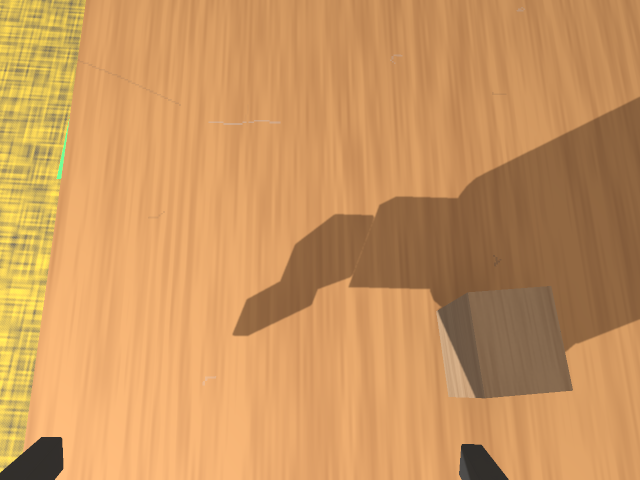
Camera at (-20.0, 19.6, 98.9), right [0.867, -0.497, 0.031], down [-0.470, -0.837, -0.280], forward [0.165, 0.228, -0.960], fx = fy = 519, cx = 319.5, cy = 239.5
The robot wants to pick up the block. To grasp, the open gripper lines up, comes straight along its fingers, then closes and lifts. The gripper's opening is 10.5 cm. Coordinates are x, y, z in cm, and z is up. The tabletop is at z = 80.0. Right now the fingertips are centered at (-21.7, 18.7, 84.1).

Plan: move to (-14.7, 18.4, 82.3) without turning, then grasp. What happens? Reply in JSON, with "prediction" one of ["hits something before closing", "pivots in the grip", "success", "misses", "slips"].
{"prediction": "success"}

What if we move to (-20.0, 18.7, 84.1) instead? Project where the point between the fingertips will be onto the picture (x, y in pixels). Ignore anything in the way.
(320, 422)

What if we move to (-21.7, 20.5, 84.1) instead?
(232, 394)

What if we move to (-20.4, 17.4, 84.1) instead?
(332, 474)

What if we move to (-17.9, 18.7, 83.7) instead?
(383, 382)

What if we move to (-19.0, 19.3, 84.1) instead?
(340, 381)
